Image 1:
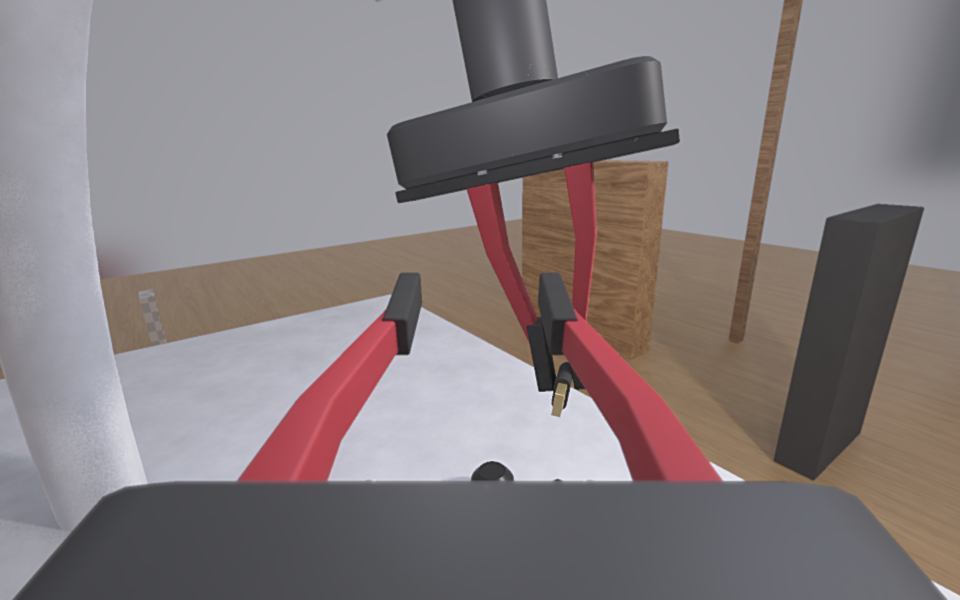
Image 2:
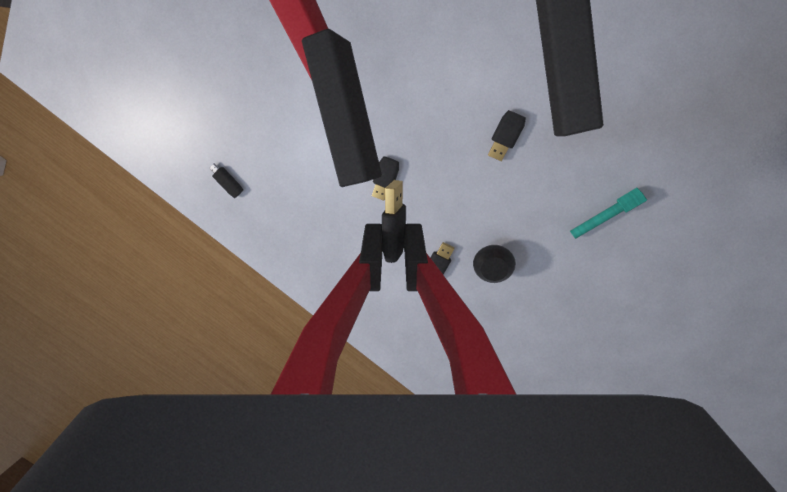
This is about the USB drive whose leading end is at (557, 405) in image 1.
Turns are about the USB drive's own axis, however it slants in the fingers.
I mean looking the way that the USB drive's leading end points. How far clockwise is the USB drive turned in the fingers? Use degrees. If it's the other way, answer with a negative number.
-18.8

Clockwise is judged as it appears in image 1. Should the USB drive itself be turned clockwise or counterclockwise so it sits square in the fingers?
Counterclockwise

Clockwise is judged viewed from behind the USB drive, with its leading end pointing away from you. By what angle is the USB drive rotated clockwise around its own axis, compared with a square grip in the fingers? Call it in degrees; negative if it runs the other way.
-18.8
